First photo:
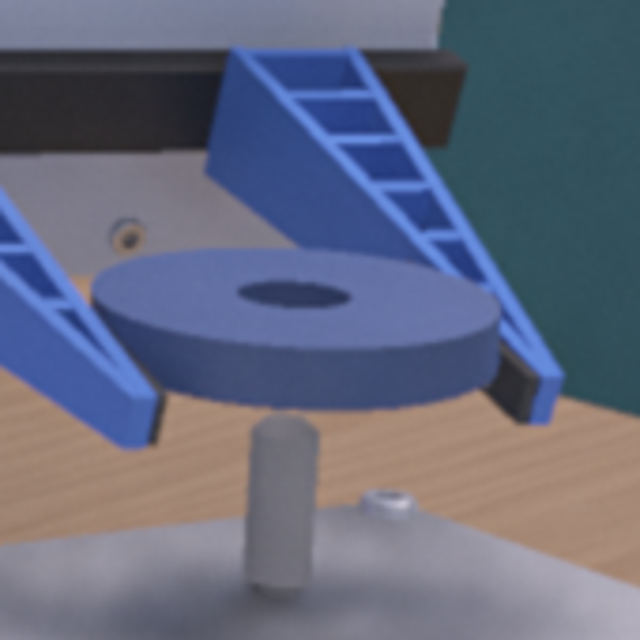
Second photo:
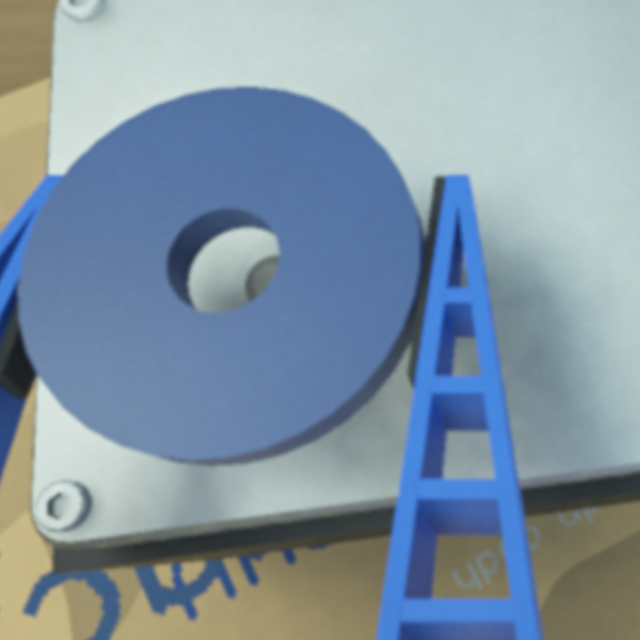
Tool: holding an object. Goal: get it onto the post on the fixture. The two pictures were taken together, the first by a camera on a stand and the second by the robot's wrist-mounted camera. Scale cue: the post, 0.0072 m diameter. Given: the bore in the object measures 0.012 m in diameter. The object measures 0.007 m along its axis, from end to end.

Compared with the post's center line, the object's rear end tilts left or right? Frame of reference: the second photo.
right
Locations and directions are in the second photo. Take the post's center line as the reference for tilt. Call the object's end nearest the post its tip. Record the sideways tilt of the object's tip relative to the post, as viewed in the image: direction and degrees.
Left, 2.5°
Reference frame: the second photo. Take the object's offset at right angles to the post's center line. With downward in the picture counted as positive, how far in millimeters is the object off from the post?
+1.2 mm
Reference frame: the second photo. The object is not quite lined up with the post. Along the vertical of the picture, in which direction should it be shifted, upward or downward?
Upward
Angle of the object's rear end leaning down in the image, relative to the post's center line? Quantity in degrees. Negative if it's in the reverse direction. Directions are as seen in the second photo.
-3.0
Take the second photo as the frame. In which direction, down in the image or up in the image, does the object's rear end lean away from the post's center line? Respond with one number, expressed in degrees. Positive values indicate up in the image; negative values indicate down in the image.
3.0
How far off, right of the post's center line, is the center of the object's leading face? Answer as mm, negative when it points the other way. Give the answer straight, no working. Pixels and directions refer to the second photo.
-0.8
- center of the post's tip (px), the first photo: (286, 417)
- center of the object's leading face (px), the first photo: (290, 355)
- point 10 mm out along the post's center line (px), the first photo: (292, 323)
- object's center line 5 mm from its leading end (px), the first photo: (293, 309)
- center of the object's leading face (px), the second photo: (242, 277)
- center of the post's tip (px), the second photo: (269, 280)
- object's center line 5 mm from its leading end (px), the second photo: (227, 263)
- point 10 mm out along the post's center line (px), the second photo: (238, 258)
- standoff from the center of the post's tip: 6.4 mm
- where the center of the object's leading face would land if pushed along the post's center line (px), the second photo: (262, 289)
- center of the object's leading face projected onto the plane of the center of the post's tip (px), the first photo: (287, 414)
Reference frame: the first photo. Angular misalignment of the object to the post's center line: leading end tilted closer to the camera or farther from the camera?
farther
